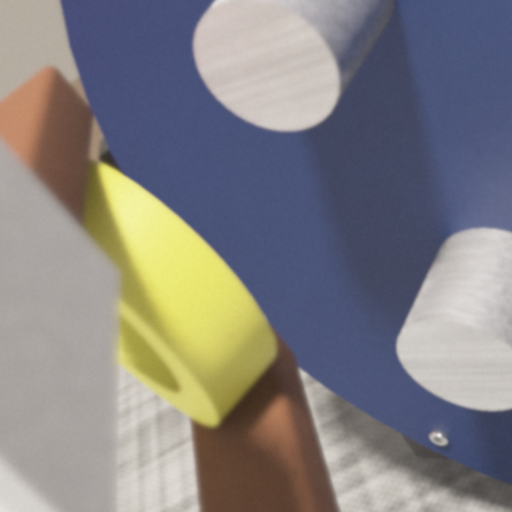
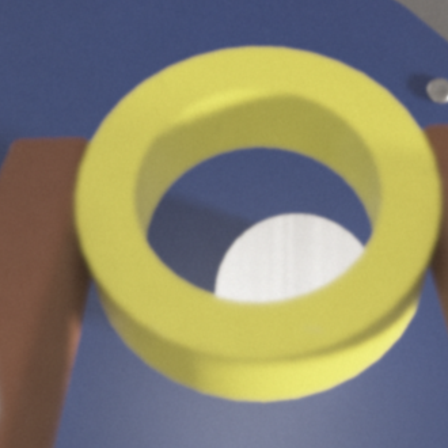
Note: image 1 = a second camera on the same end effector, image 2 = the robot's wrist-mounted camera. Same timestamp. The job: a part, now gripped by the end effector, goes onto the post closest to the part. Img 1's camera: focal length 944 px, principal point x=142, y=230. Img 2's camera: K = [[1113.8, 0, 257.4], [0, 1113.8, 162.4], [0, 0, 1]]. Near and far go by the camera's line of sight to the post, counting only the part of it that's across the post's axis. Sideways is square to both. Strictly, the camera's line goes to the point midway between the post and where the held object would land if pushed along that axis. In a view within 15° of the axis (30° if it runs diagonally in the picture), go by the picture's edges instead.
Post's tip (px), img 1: x=264, y=67
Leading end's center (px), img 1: x=164, y=260
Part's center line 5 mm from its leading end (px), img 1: x=137, y=288
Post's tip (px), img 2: x=297, y=294
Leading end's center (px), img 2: x=259, y=241
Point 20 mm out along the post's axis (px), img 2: x=304, y=275
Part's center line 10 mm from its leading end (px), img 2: x=257, y=193
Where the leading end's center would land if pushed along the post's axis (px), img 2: x=257, y=280
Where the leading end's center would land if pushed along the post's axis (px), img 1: x=274, y=101
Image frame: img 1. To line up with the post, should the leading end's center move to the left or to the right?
Left
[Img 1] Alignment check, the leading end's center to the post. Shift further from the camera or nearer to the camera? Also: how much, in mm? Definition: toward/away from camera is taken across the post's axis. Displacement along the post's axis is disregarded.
Nearer, 4.2 mm
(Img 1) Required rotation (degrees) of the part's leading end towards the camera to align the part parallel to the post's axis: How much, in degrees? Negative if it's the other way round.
-18
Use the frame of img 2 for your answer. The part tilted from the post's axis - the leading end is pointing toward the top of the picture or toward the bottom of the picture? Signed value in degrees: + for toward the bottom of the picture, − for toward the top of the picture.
20
